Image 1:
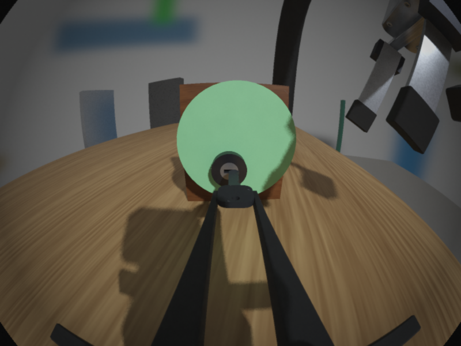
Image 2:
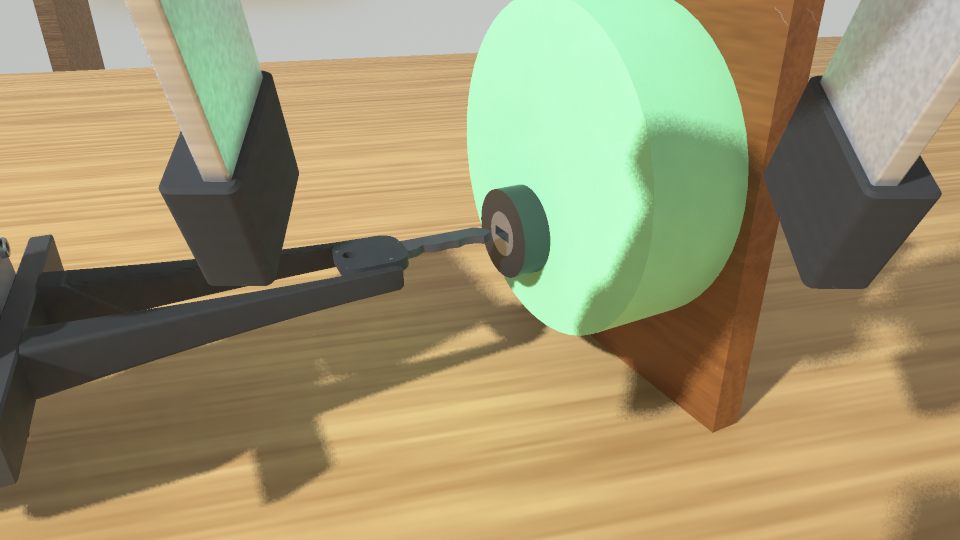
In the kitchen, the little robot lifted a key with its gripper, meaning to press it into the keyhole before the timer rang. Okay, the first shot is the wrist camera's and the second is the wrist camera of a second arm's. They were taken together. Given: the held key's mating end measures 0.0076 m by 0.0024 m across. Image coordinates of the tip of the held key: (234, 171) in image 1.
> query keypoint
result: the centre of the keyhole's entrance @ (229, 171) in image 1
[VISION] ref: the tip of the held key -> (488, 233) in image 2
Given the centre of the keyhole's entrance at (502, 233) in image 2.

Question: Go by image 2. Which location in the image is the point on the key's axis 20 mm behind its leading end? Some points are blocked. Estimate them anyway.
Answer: (424, 246)
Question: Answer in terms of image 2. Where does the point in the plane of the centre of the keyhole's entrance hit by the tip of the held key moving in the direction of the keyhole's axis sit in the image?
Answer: (507, 229)
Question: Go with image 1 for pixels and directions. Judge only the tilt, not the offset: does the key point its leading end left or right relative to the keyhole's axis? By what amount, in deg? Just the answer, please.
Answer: Right, 3 degrees
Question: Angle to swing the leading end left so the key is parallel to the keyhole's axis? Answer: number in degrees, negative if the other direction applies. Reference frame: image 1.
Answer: +3
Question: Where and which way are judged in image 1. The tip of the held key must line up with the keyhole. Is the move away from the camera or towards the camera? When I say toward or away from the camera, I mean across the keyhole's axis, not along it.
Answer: Away
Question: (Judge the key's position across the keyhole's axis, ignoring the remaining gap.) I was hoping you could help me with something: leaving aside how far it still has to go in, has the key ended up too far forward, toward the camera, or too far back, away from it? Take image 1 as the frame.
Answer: forward
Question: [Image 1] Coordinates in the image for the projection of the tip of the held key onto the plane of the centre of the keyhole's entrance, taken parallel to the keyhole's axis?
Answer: (233, 168)
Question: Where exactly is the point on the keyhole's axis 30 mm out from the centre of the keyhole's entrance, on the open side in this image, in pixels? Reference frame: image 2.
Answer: (409, 253)
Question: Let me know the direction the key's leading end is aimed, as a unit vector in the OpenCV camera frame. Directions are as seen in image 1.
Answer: [0.00, -0.37, 0.93]
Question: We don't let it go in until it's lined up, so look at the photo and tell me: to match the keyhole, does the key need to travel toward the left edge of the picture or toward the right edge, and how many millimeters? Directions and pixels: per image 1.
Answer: Toward the left edge, 4 mm
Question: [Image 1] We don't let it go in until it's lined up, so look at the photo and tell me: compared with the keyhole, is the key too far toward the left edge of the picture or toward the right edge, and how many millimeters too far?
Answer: Toward the right edge, 4 mm
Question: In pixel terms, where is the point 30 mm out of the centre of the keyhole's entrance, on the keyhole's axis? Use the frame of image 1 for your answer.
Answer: (231, 189)
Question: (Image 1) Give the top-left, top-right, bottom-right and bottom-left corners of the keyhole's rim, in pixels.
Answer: (223, 169), (234, 169), (234, 173), (223, 173)
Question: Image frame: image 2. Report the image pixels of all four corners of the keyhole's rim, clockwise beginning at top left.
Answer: (495, 224), (508, 234), (508, 243), (495, 233)
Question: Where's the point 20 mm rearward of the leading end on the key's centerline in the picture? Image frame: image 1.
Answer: (234, 183)
